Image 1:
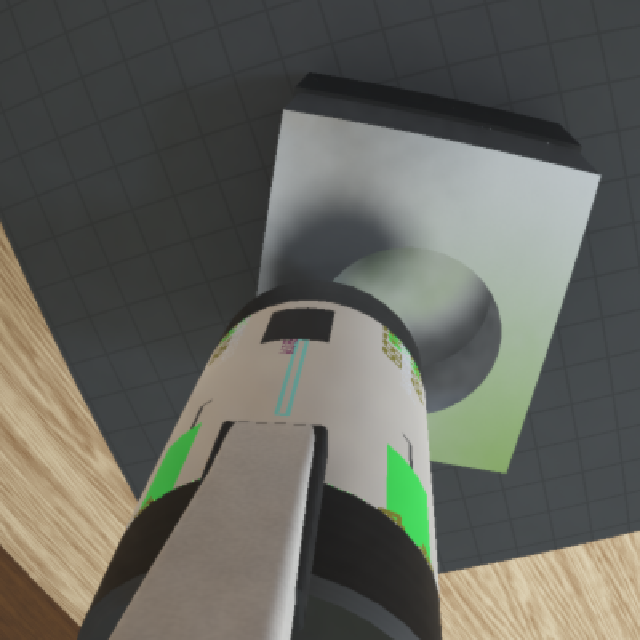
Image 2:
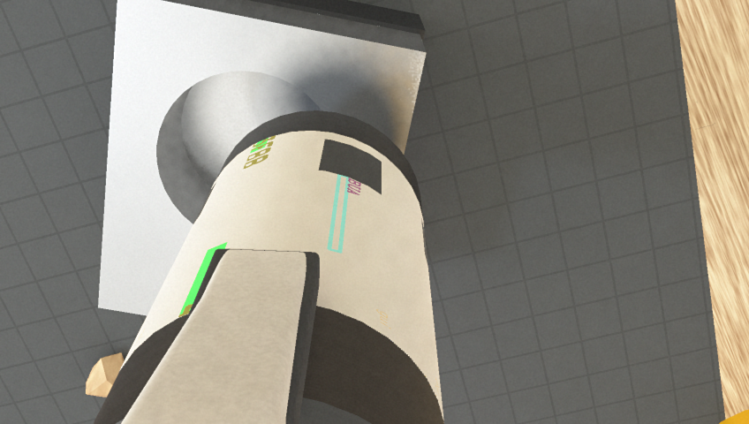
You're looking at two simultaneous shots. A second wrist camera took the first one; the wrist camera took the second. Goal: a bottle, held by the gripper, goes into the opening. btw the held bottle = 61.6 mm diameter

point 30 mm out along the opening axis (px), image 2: [233, 193]
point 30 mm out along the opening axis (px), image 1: [408, 380]
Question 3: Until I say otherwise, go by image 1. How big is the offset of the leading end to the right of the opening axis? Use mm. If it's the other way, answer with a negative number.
-26.6
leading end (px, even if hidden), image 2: [319, 205]
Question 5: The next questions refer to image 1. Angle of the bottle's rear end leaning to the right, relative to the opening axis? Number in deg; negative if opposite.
0
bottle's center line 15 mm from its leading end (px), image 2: [315, 228]
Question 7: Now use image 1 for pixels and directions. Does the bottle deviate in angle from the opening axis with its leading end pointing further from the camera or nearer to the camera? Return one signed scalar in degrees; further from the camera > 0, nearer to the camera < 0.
4
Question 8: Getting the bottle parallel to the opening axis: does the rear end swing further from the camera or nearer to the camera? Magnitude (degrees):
4° further
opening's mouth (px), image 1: [407, 336]
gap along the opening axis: 33.5 mm
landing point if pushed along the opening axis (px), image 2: [325, 169]
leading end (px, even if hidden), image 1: [318, 377]
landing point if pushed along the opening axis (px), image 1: [328, 328]
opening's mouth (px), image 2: [248, 162]
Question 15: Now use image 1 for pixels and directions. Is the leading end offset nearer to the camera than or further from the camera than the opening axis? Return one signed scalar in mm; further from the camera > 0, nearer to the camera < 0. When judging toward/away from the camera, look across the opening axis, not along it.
-0.2
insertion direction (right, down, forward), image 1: [0.02, -0.50, 0.87]
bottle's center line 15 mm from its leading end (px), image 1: [313, 400]
